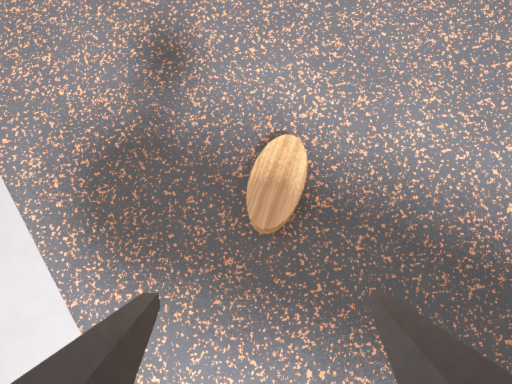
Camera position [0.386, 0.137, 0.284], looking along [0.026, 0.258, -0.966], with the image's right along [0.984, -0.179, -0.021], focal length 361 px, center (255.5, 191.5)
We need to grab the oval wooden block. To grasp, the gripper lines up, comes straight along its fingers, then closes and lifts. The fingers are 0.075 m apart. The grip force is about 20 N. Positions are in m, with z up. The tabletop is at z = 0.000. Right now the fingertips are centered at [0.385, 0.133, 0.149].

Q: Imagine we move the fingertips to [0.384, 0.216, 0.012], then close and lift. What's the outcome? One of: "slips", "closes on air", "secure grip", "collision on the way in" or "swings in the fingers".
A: collision on the way in

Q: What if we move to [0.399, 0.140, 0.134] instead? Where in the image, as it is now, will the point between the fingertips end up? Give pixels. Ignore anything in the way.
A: [295, 274]

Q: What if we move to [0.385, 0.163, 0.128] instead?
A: [251, 227]

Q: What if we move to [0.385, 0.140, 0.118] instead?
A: [261, 281]

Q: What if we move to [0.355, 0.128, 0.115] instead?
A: [199, 320]

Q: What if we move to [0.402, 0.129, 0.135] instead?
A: [307, 300]

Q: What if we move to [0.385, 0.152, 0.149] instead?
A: [254, 247]

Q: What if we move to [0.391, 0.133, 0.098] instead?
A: [275, 294]

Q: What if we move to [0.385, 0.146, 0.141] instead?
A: [259, 265]
